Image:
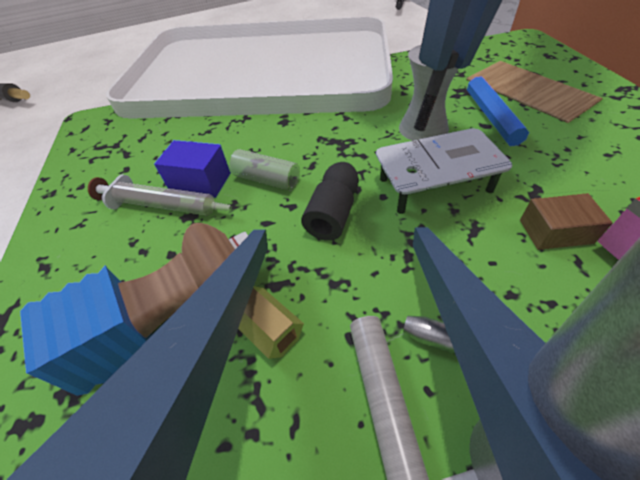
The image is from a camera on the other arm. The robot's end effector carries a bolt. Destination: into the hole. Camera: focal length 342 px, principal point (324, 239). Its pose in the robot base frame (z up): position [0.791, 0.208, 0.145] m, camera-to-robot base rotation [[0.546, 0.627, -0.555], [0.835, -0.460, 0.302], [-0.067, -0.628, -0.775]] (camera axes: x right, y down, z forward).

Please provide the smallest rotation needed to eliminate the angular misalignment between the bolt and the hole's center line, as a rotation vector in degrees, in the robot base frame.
[14, 0, 0]
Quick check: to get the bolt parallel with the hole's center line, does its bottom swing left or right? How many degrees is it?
right, 10°
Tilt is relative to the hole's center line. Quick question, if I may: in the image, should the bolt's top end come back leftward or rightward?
It should come back 10° leftward.
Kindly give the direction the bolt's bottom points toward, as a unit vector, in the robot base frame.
[0.00, -0.25, -0.97]
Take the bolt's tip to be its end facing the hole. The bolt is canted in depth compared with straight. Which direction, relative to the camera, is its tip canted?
Toward the camera
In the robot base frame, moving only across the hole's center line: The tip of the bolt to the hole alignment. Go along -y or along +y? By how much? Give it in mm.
-y, 0.1 mm
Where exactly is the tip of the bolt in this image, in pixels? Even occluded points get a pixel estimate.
(419, 128)
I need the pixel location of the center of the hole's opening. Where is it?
(412, 169)
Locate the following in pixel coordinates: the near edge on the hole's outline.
(411, 173)
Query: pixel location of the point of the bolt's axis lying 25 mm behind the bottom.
(437, 75)
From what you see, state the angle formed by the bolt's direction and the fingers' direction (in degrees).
0°
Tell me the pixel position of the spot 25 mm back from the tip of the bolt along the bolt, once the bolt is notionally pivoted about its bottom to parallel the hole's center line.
(427, 78)
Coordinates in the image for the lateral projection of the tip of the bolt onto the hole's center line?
(419, 128)
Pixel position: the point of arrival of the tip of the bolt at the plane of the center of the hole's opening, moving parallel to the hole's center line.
(412, 169)
